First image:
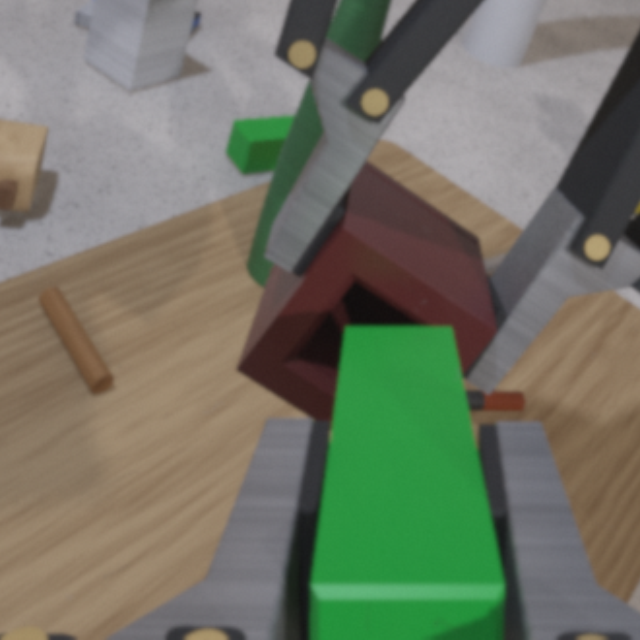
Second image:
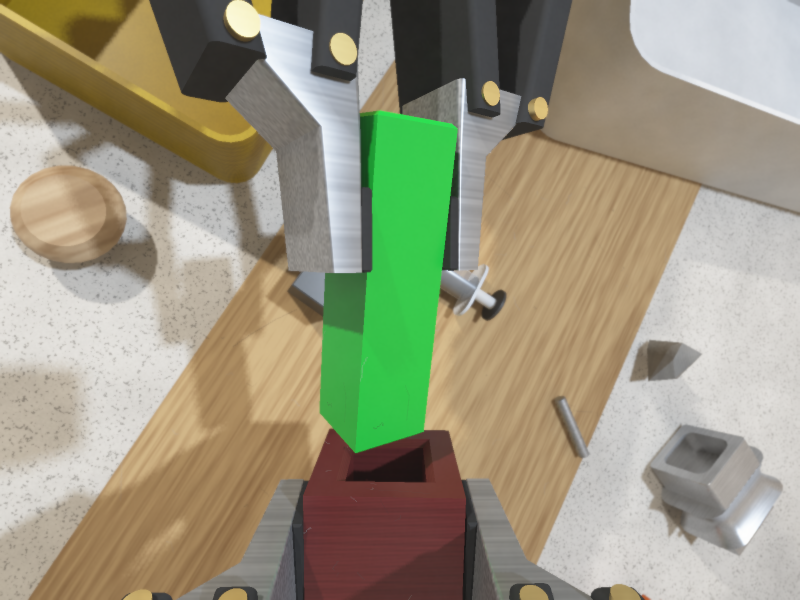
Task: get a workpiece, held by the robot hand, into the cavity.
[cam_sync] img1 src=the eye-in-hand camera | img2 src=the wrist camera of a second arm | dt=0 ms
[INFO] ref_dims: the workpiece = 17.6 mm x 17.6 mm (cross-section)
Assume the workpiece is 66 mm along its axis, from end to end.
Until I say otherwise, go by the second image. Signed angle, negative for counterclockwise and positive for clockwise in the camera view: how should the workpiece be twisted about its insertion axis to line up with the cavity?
35°
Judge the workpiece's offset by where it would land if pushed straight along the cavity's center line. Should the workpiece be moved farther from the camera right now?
Yes
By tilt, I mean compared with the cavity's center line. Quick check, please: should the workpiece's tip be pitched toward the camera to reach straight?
Yes
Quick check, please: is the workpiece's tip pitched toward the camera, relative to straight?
No
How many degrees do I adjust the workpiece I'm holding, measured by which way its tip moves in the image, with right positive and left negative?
4°
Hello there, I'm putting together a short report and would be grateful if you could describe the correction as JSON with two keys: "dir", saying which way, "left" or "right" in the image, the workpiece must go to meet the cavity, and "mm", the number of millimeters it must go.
{"dir": "right", "mm": 4}
